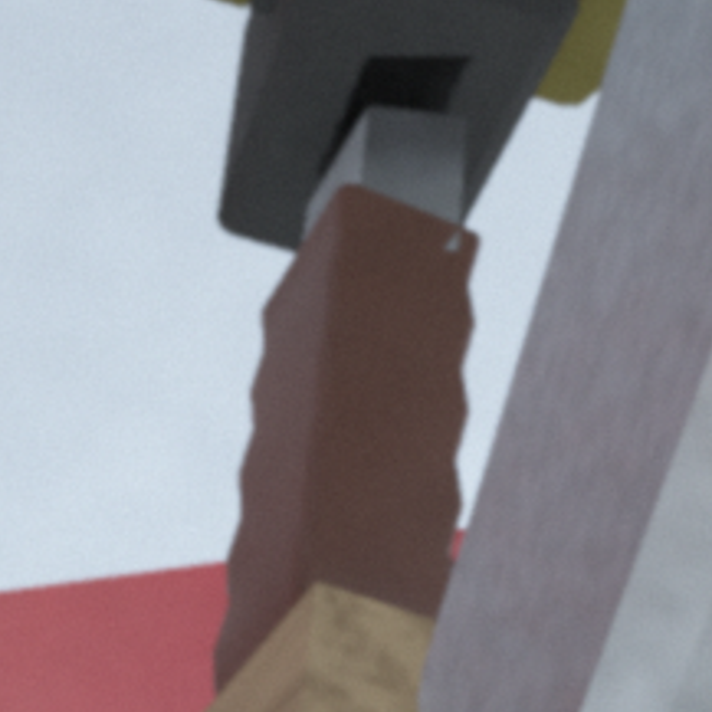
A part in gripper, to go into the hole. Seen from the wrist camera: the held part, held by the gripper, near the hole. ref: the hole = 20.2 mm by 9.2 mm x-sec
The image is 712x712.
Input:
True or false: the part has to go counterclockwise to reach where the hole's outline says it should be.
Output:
True.

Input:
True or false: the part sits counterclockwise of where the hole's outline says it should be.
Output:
False.

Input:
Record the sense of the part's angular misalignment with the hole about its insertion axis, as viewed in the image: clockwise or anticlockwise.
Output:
clockwise

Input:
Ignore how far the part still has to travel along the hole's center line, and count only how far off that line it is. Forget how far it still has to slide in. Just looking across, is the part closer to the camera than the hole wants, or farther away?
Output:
farther away

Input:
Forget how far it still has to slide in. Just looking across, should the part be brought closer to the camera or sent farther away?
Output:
closer

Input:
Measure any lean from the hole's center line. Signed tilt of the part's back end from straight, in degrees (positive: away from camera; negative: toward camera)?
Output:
+3°
